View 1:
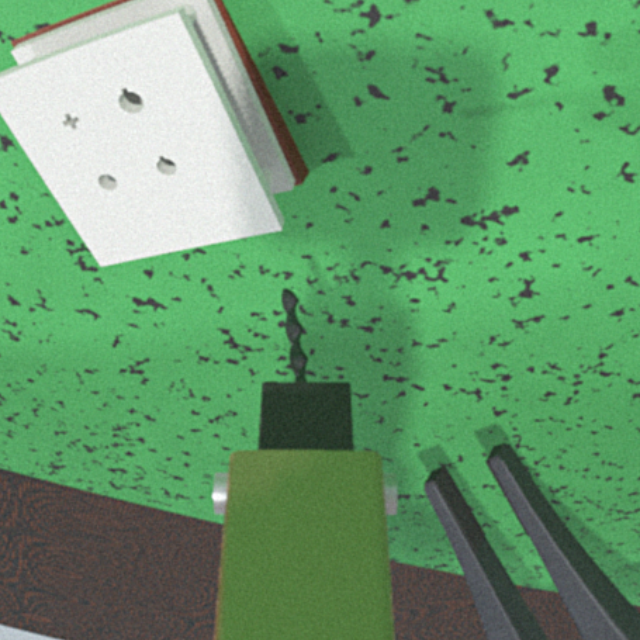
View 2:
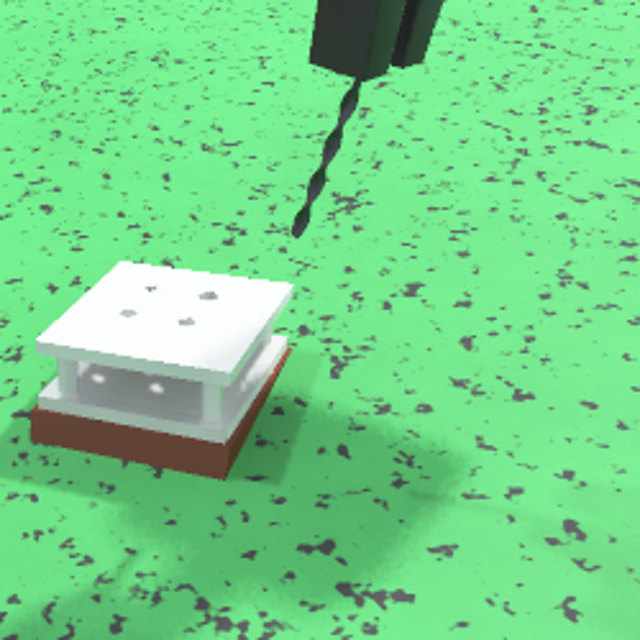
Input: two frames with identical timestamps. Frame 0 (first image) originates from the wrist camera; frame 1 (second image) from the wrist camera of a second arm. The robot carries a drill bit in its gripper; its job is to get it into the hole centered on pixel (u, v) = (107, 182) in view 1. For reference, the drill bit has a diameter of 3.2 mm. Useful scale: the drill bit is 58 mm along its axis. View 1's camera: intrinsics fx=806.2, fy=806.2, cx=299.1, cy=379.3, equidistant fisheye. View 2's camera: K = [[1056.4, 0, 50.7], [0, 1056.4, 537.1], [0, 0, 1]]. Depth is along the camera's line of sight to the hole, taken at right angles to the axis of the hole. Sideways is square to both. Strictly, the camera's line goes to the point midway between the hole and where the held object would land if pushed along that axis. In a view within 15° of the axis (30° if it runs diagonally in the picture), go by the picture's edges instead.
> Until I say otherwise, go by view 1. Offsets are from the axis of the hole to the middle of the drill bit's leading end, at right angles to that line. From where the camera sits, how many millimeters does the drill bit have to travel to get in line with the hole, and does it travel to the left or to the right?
41.6 mm, to the left
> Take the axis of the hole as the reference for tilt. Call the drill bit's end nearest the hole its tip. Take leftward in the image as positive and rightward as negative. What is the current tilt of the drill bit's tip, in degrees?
11°
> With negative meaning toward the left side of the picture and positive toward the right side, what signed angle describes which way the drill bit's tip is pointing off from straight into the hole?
-11°
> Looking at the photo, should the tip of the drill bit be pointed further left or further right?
It should be pointed further right.
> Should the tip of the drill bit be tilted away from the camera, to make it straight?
No
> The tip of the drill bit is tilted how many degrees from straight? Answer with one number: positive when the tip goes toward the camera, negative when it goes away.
-12°
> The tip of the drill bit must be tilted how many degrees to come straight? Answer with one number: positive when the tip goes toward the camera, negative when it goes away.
+12°
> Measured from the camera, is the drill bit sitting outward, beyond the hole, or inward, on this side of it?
Inward
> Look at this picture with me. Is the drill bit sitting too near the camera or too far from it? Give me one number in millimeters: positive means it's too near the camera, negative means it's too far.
+16.8 mm
